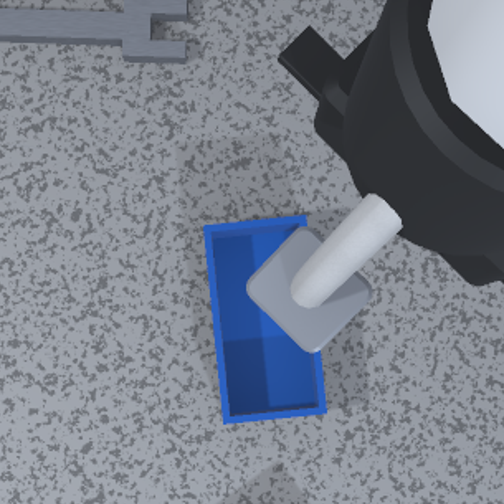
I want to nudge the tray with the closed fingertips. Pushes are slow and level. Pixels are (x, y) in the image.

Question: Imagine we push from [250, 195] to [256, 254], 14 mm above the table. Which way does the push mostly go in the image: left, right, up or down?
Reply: down

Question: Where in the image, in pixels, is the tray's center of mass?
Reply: [263, 320]

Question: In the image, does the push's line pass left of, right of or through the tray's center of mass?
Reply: Through it

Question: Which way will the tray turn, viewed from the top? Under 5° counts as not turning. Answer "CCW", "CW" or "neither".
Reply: neither
